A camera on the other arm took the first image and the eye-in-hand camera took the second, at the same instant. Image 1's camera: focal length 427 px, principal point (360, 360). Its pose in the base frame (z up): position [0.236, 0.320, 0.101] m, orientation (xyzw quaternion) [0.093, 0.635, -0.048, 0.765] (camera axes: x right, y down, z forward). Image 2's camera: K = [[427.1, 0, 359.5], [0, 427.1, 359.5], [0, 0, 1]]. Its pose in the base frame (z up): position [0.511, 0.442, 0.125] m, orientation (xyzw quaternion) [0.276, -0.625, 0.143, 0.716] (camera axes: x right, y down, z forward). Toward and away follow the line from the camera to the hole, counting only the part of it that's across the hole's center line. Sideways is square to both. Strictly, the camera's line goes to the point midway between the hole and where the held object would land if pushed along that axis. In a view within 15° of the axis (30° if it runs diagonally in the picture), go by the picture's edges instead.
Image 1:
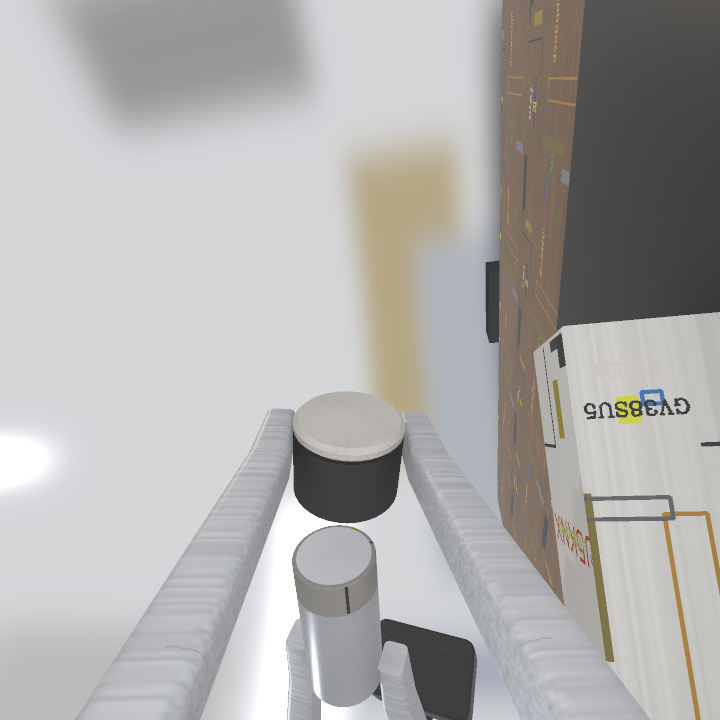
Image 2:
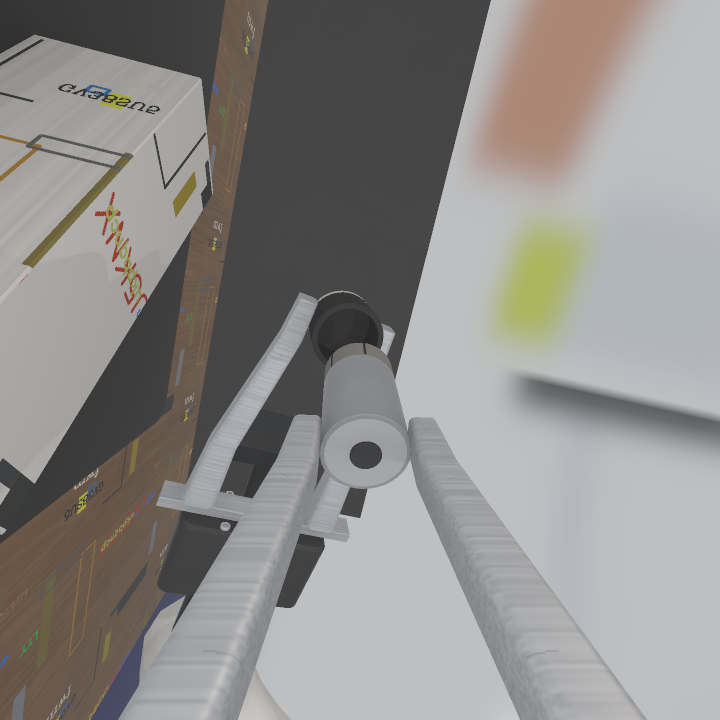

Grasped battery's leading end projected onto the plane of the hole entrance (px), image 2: (348, 352)
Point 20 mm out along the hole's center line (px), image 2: (357, 355)
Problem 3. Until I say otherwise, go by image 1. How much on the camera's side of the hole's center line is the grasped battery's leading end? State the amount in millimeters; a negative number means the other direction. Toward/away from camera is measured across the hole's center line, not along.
6.0
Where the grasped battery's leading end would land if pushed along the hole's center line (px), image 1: (336, 498)
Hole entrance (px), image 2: (348, 338)
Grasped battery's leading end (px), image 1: (334, 553)
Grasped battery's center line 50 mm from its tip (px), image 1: (345, 667)
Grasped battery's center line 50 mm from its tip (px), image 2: (365, 453)
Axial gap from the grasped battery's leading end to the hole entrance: 22.2 mm
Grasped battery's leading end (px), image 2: (358, 373)
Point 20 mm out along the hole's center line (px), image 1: (342, 533)
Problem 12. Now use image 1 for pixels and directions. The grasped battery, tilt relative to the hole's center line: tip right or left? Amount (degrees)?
Left, 7.0°
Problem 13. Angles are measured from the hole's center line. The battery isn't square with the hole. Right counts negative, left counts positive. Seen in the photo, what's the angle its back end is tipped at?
-7.0°
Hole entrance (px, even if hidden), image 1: (345, 484)
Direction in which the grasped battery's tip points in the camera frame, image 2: [-0.04, -0.43, 0.90]
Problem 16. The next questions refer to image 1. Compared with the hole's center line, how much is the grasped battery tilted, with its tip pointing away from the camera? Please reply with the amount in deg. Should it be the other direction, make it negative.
5.6
